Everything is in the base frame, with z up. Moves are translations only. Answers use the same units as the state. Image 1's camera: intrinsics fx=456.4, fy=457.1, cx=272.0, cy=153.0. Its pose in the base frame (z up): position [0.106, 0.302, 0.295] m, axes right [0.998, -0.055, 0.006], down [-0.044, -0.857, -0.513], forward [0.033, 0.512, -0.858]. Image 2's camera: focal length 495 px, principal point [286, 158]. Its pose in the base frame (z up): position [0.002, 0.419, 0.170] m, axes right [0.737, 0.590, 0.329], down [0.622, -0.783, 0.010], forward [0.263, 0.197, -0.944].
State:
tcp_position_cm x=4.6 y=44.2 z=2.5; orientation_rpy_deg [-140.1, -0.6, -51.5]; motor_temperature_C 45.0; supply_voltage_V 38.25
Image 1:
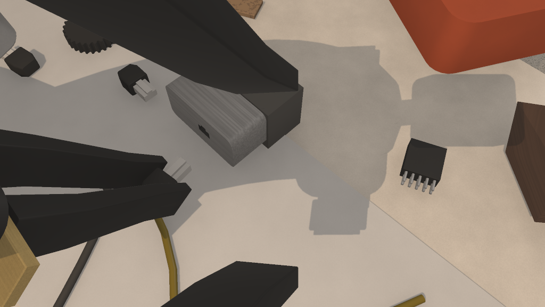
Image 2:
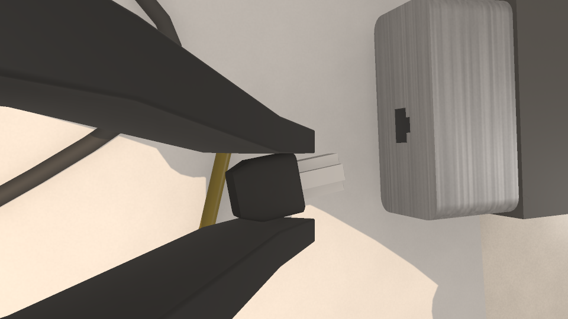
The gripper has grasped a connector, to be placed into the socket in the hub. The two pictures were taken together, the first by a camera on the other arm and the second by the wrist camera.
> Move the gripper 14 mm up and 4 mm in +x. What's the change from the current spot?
x=0.4 y=0.0 z=1.4
